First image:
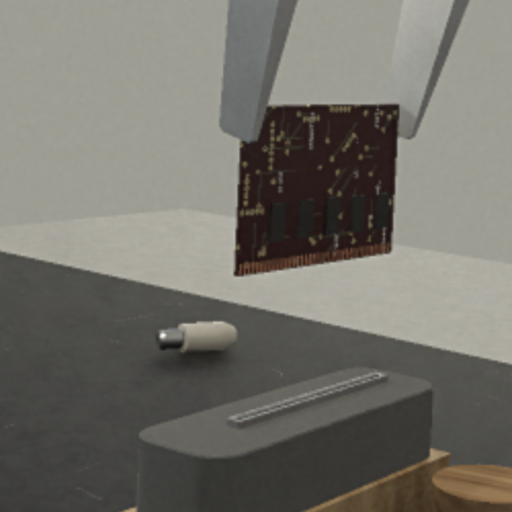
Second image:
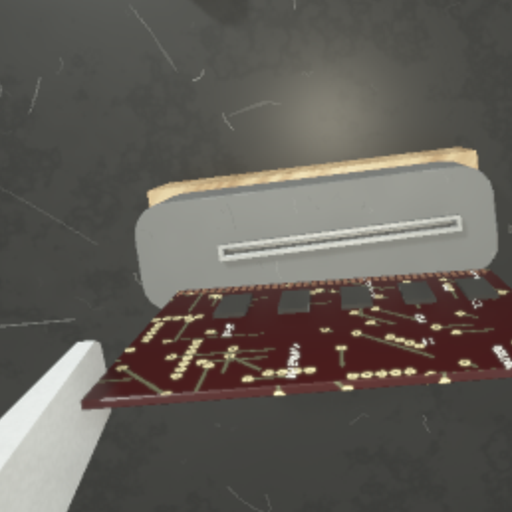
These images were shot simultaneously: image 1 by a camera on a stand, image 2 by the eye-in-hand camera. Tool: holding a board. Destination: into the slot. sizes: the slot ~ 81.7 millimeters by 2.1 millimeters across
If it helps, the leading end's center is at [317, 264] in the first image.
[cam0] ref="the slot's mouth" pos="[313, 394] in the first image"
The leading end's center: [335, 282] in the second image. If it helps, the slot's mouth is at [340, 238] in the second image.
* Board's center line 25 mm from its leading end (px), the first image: [321, 191]
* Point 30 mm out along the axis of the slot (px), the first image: [317, 309]
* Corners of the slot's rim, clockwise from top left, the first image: [236, 417], [375, 374], [379, 375], [241, 418]
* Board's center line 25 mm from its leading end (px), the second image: [336, 317]
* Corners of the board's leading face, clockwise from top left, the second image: [185, 289], [482, 268], [482, 274], [186, 295]
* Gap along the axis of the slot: 46.3 mm
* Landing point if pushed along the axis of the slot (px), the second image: [333, 242]
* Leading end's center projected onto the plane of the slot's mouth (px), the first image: [311, 396]

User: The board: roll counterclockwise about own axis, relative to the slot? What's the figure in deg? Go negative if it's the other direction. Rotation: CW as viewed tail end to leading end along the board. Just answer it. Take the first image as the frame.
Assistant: -3

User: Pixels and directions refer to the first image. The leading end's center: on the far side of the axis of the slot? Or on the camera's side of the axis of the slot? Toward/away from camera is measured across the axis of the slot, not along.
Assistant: Camera's side

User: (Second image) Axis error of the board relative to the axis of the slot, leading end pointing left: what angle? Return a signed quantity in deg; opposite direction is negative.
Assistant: 0
